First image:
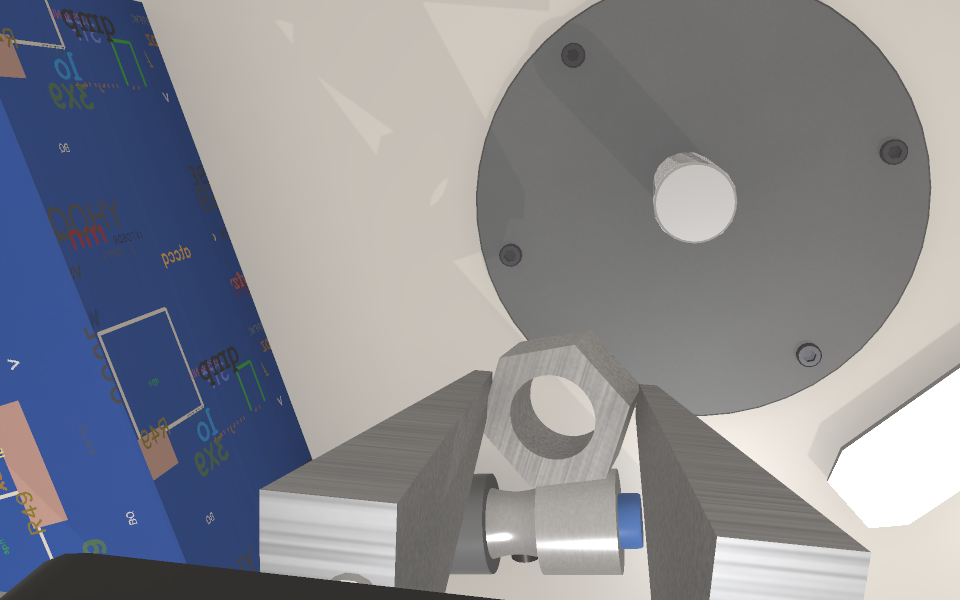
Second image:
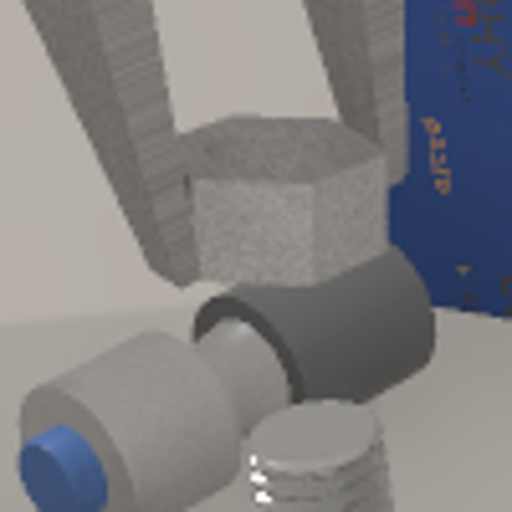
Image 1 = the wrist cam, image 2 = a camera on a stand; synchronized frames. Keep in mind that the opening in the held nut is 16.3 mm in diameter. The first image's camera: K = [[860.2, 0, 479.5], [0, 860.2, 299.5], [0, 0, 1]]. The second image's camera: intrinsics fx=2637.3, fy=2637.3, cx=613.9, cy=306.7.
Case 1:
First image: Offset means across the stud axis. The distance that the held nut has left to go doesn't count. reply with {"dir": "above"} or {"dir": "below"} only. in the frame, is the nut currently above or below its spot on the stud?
{"dir": "below"}

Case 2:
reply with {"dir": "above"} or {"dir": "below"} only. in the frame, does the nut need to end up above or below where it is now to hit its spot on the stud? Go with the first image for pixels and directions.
{"dir": "above"}

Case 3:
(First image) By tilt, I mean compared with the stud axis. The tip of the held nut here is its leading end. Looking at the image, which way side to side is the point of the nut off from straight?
Right

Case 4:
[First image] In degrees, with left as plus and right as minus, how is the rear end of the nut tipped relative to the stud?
+8.2°

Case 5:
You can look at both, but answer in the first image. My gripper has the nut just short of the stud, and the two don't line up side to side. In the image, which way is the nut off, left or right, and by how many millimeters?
Left, 22.7 mm

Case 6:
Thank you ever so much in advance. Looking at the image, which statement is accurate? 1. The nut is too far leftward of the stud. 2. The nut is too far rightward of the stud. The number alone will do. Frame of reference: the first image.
1

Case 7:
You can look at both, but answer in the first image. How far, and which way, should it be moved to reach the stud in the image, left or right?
22.7 mm right
